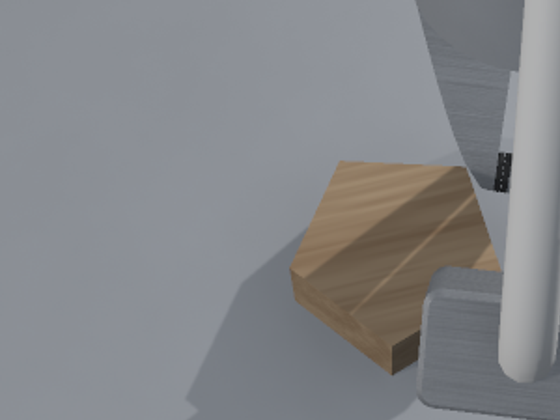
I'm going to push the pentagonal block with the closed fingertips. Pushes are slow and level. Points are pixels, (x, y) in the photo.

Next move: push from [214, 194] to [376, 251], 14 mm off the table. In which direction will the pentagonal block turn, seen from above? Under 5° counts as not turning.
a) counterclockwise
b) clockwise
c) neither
c
